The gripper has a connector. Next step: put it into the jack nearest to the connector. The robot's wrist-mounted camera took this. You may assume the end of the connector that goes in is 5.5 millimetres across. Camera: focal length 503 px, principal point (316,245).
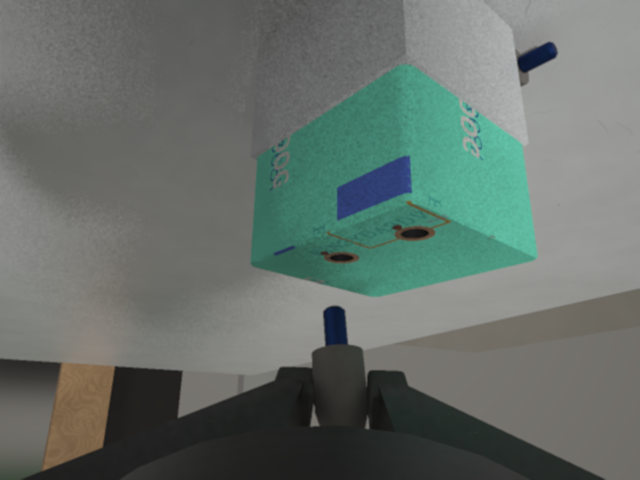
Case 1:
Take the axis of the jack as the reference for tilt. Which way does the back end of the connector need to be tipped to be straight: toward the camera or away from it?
The back end needs to be tipped away from the camera.
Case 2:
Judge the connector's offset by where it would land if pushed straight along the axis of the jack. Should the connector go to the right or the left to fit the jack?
It should go to the right.
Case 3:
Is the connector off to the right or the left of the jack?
It's off to the left.
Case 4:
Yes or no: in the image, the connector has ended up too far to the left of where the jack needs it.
Yes
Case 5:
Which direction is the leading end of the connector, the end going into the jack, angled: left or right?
left
